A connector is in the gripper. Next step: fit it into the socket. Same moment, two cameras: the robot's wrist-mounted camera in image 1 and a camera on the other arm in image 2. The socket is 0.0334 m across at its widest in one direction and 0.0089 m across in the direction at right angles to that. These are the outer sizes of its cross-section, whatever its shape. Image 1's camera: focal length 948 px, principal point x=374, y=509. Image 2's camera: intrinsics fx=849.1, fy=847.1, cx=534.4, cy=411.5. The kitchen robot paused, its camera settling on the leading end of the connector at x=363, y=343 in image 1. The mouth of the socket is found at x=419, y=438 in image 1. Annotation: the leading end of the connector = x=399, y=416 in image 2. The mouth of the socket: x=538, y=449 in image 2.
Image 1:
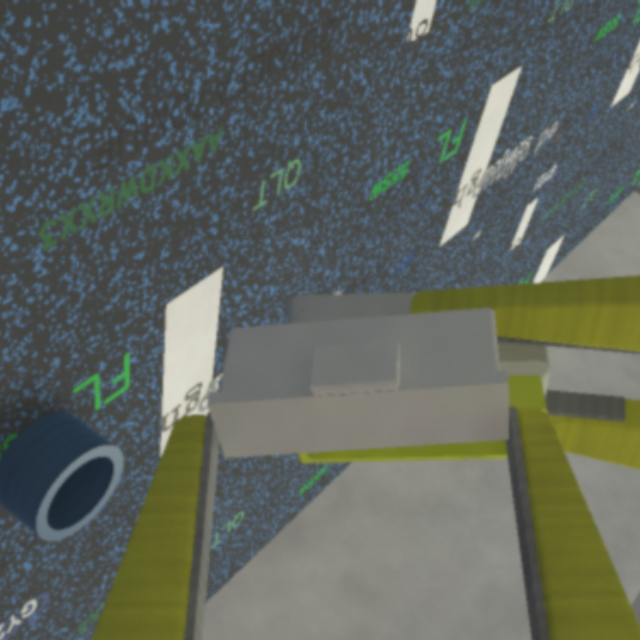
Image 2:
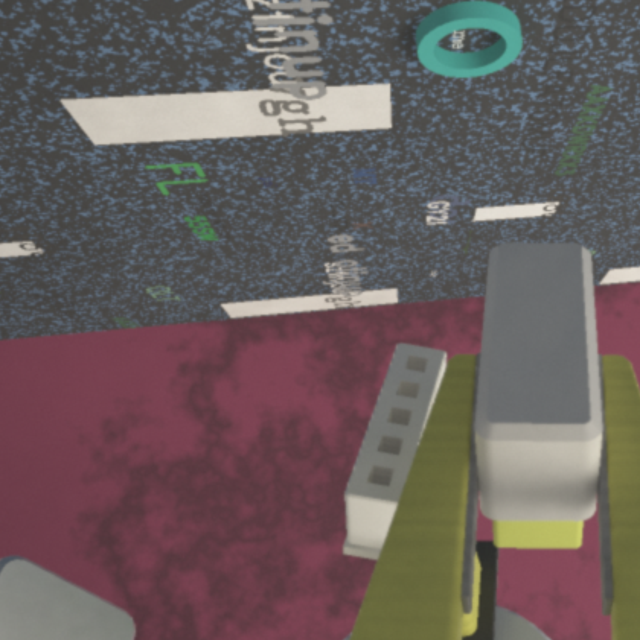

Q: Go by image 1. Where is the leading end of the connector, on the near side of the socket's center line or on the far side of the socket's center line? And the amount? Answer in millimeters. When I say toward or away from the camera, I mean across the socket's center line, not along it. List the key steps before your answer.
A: Image 1: leading end at x=363, y=343, socket at x=419, y=438
Image 2: leading end at x=399, y=416, socket at x=538, y=449
Let g be the gap along the axis, d the offset away from image 1's camera, and s the offset to the right in image 1
s ≈ -6.9 mm
In image 1 it looks -12.5 mm out along the axis: 0.79 g + 0.61 d + 0.02 s = -12.5
In image 2 it looks -21.6 mm across the axis (right is positive): 1.0 d - 0.04 s = -21.6
Solving: g = 1.2 mm, d = -21.9 mm
Answer: near side, 21.9 mm
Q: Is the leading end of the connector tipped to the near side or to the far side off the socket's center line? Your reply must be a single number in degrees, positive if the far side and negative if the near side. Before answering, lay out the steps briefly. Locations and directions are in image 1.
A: Leading end at x=363, y=343
10 mm back along its center line: x=361, y=396
If it were straight, that would be at x=365, y=404
The difference has a component of 7.0 px to the near side
At about 5.35 px/mm, that's 7.0 / 5.35 = 1.3 mm
Its rear end leans asin(1.3 / 10) = 7° that way, so its leading end points to the far side
Answer: 7
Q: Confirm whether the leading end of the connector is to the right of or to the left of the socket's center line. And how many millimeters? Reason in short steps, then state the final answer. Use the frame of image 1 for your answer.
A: Leading end at x=363, y=343, socket at x=419, y=438
Gap along the axis ≈ 1.2 mm
Pushed straight in, it lands at x=363, y=336
Its miss has a component of 50.7 px left
Scale that way ≈ 7.3 px/mm
Offset = 50.7 / 7.3 = 6.9 mm
Answer: left, 6.9 mm
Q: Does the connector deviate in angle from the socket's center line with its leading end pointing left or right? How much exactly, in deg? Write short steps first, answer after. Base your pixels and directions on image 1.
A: Leading end at x=363, y=343
10 mm back along its center line: x=361, y=396
If it were straight, that would be at x=365, y=404
The difference has a component of 3.4 px left
At about 8.29 px/mm, that's 3.4 / 8.29 = 0.4 mm
Its rear end leans asin(0.4 / 10) = 2° that way, so its leading end points right
Answer: right, 2°
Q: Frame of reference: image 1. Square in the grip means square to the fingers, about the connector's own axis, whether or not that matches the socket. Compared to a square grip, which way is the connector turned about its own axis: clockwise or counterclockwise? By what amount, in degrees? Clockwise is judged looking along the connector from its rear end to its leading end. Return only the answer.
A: counterclockwise, 6°
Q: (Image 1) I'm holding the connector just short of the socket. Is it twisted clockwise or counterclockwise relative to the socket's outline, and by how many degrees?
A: Counterclockwise, 6 degrees.
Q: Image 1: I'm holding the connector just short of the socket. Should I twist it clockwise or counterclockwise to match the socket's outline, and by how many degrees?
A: Clockwise, 6 degrees.
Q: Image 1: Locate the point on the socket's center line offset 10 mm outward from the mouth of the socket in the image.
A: x=423, y=494
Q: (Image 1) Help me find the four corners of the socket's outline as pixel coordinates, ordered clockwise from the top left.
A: x=303, y=422, x=537, y=417, x=529, y=454, x=307, y=459
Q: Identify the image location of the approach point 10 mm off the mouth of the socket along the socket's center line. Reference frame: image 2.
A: x=538, y=493
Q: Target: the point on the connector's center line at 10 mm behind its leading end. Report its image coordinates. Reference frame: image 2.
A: x=398, y=456
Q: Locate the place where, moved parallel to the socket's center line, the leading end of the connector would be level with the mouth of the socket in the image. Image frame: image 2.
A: x=399, y=410
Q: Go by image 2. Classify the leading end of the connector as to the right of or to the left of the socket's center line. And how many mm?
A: left, 20.5 mm
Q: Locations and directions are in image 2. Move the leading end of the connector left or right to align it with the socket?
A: right
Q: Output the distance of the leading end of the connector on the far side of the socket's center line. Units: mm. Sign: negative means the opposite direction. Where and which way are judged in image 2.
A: 10.5
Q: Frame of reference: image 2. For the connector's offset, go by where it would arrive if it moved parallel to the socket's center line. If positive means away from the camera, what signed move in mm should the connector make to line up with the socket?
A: -10.5 mm
